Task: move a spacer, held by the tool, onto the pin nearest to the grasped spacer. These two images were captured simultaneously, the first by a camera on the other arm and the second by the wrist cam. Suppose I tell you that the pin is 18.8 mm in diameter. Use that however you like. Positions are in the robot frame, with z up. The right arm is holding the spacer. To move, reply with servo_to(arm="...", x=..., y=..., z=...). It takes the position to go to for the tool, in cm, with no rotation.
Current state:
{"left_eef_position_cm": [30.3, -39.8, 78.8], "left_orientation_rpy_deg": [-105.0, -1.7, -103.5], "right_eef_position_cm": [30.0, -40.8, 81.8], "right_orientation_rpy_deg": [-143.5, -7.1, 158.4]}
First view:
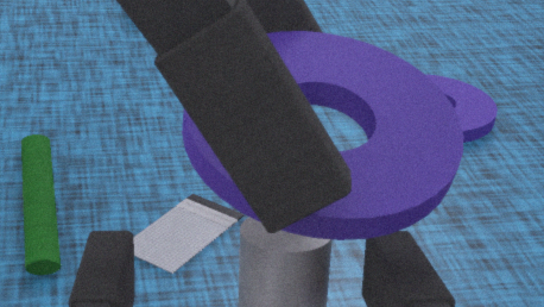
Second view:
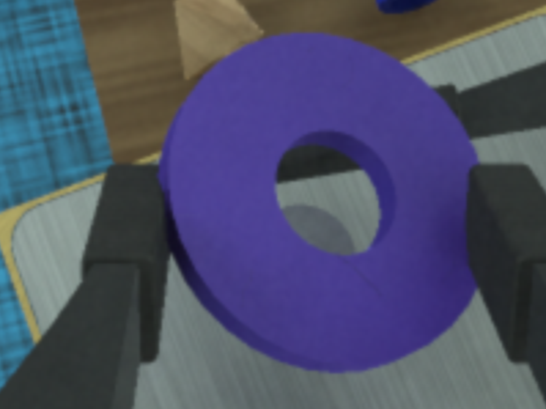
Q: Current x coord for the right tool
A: 30.0 cm
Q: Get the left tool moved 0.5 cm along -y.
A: servo_to(arm="left", x=30.3, y=-40.3, z=78.8)
